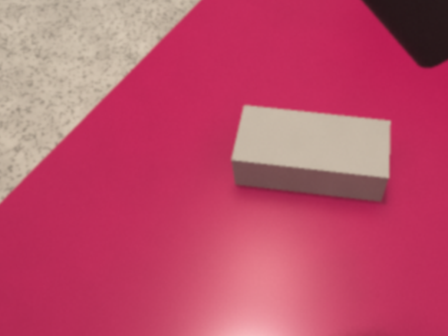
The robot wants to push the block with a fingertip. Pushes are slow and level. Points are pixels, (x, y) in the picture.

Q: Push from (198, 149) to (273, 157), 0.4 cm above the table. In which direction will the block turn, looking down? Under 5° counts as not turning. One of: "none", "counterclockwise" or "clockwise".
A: none
